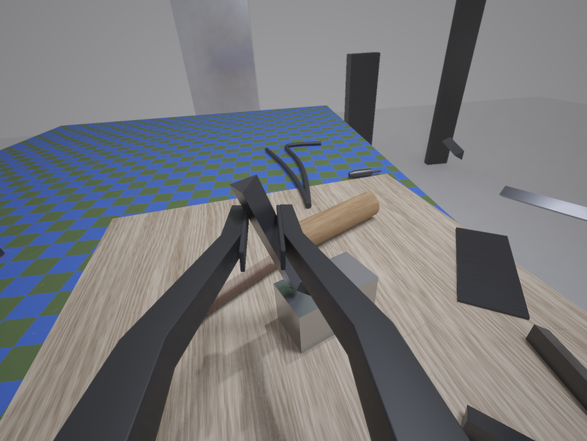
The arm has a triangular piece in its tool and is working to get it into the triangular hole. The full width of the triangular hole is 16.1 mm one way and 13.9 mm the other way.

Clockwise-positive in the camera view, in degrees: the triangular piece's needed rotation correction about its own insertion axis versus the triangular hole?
-24°
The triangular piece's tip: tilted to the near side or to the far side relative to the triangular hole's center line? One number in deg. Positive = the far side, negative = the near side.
+8
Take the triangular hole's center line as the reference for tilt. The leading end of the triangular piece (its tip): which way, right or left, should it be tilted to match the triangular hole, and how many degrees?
Left, 16°
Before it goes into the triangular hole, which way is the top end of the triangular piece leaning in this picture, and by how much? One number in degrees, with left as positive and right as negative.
16°
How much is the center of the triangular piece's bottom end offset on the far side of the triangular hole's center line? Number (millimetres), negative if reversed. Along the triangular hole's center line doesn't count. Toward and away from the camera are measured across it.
-1.1
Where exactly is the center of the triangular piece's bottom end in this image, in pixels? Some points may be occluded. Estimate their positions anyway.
(294, 281)
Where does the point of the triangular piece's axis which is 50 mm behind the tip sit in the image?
(261, 218)
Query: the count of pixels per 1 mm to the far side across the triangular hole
1.2
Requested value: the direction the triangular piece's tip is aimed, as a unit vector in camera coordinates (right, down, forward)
[0.32, 0.72, 0.62]
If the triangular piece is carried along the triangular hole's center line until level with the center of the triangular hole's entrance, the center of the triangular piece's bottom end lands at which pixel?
(295, 288)
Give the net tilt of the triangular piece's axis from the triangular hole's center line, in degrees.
18°
